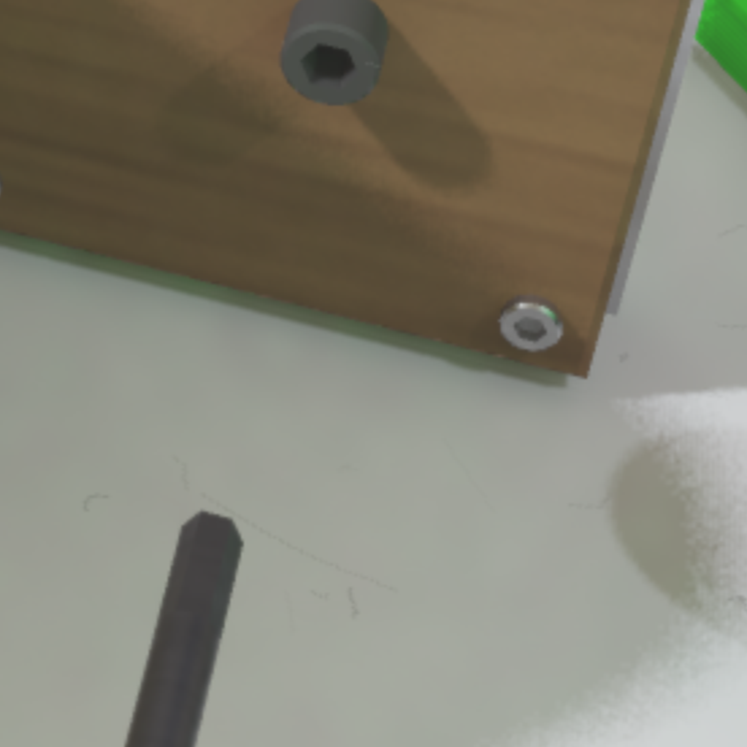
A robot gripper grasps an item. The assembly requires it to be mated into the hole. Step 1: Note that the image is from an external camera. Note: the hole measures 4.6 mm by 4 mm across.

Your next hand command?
It's lined up and straight, so push it straight in.
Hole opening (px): [329, 67]
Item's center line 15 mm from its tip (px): [173, 691]
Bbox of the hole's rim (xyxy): [301, 44, 357, 89]
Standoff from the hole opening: 56.4 mm
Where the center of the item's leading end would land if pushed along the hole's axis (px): [329, 64]
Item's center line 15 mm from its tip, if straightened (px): [173, 691]
